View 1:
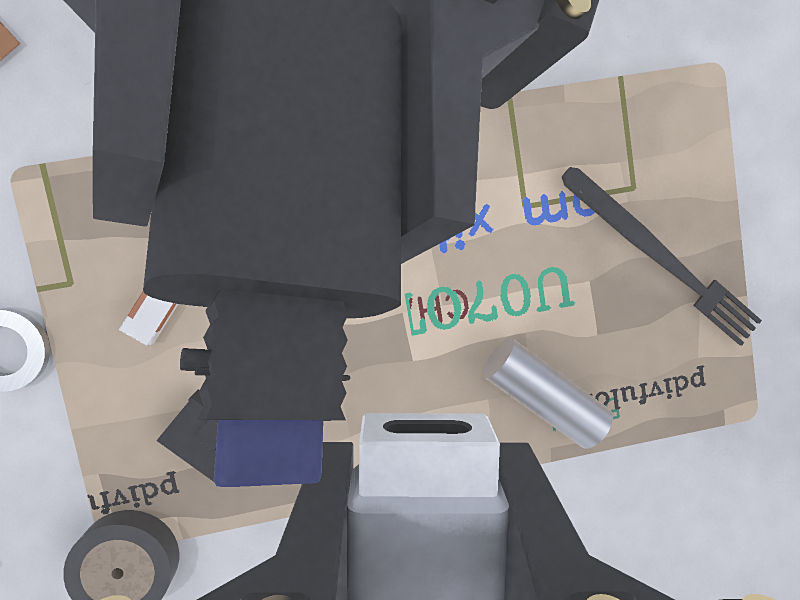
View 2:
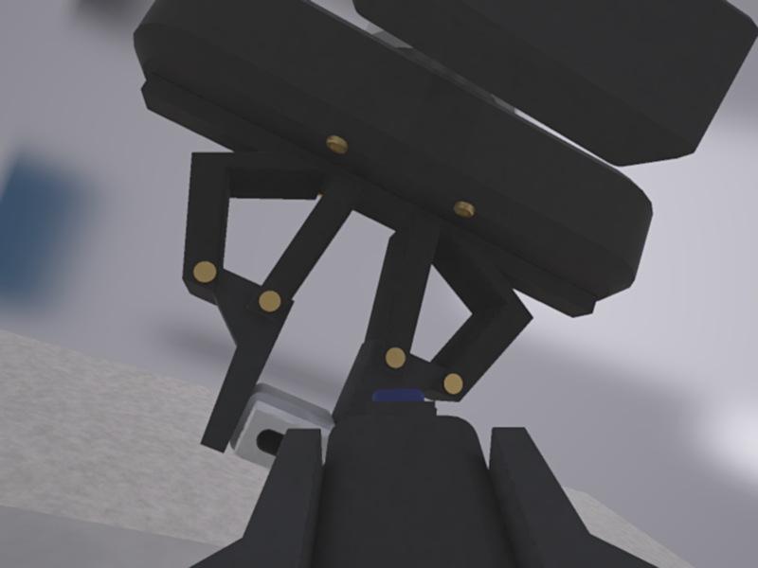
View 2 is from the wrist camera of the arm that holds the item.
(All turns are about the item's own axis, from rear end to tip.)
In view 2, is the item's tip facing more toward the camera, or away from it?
Away
